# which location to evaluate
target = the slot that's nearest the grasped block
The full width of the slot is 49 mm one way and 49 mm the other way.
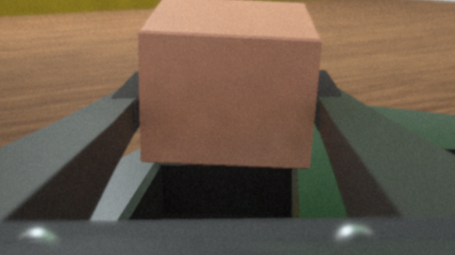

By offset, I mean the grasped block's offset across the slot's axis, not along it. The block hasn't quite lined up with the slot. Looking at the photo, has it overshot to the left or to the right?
It has overshot to the right.
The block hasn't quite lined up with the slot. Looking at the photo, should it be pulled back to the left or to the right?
It should be pulled back to the left.
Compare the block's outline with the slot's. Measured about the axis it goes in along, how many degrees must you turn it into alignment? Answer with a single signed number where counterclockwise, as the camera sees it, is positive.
-4 degrees
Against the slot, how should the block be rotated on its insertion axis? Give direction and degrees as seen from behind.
Clockwise 4°
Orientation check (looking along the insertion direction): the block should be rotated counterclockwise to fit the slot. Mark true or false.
False
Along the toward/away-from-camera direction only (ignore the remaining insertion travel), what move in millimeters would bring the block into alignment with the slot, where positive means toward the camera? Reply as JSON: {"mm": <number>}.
{"mm": -4.0}
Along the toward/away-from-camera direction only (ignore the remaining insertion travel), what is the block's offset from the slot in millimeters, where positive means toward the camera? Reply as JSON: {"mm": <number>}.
{"mm": 4.0}
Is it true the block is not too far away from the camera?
Yes
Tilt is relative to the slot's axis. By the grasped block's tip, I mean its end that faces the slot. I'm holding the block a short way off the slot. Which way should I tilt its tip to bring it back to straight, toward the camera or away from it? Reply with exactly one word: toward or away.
toward
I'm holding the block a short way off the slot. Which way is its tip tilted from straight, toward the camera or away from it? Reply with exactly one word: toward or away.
away
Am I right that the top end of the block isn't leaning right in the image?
No
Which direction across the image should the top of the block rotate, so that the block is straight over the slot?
Left
